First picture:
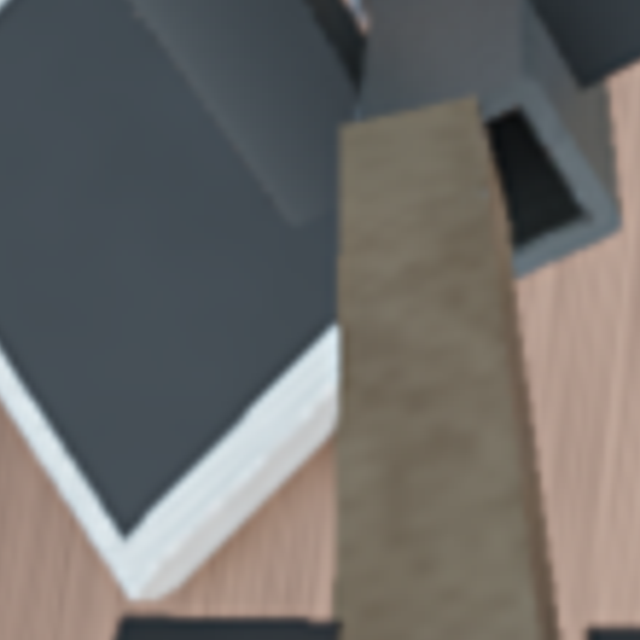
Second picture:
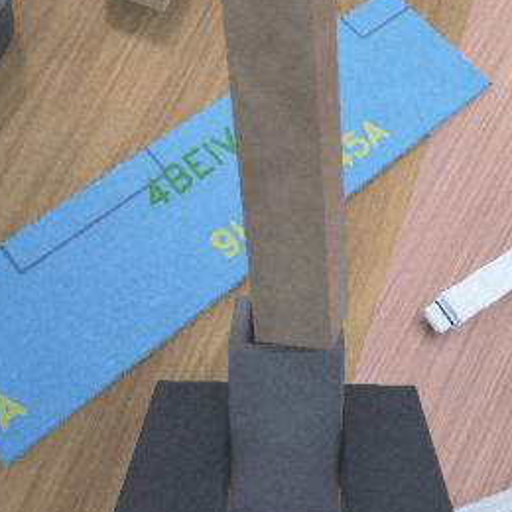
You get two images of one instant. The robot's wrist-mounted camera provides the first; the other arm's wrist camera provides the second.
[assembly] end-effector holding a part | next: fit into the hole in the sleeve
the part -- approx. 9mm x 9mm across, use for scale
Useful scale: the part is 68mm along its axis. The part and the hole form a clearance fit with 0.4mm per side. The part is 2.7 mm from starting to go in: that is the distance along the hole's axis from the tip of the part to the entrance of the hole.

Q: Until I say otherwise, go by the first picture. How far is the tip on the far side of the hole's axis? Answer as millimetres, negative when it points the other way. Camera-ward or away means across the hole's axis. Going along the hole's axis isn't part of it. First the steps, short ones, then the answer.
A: The first picture: tip at [424, 171], hole at [489, 195]
The second picture: tip at [303, 323], hole at [286, 322]
Let g be the gap along the axis, d the offset away from the first picture's camera, and s the offset to the right in the first picture
s ≈ -4.3 mm
In the first picture it looks -1.5 mm out along the axis: 0.53 g + 0.85 d + 0.02 s = -1.5
In the second picture it looks -0.1 mm out along the axis: 0.87 g + 0.43 d + 0.25 s = -0.1
Solving: g = 2.8 mm, d = -3.4 mm
=> -3.4
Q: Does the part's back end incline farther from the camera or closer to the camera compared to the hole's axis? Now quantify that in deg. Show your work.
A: Tip at [424, 171]
30 mm back along its center line: [439, 428]
If it were straight, that would be at [413, 467]
The difference has a component of 38.5 px closer to the camera
At about 15.04 px/mm, that's 38.5 / 15.04 = 2.6 mm
Its back end leans asin(2.6 / 30) = 5° that way, so its tip points farther from the camera
=> 5 deg closer
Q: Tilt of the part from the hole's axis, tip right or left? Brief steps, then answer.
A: Tip at [424, 171]
30 mm back along its center line: [439, 428]
If it were straight, that would be at [413, 467]
The difference has a component of 26.2 px right
At about 18.88 px/mm, that's 26.2 / 18.88 = 1.4 mm
Its back end leans asin(1.4 / 30) = 3° that way, so its tip points left
=> Left
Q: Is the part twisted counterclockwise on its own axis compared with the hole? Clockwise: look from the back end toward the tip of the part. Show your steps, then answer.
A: Across its tip, its midline runs from [358, 186] to [491, 156]
Matched to the hole, that would run from [365, 202] to [484, 140]
So it's rolled about 16° clockwise
=> No
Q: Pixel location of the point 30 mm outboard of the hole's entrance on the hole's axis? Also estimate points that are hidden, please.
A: [492, 487]
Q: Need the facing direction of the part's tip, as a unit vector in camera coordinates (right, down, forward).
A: [0.00, -0.38, 0.92]
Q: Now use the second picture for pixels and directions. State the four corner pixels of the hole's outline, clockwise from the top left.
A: [250, 303], [324, 304], [327, 343], [245, 342]
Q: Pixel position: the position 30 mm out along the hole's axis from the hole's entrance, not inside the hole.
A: [290, 84]
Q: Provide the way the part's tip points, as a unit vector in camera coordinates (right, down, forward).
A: [0.08, 0.93, 0.36]
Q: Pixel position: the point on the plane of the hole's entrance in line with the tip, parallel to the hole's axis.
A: [303, 344]
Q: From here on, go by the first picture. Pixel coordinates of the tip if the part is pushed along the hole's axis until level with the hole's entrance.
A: [425, 149]
